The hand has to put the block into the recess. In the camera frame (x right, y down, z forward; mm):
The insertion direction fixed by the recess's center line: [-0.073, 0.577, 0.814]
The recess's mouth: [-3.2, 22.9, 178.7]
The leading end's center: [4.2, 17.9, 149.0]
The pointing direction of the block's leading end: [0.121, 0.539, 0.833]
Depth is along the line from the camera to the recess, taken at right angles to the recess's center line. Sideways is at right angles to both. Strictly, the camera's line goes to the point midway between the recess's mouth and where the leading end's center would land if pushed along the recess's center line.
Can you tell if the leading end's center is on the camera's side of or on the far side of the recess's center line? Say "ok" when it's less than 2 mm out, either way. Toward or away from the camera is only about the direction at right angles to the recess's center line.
Camera's side
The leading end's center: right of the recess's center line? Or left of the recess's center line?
Right
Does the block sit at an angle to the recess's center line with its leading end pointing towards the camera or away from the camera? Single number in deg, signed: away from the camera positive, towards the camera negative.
4
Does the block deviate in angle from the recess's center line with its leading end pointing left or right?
Right
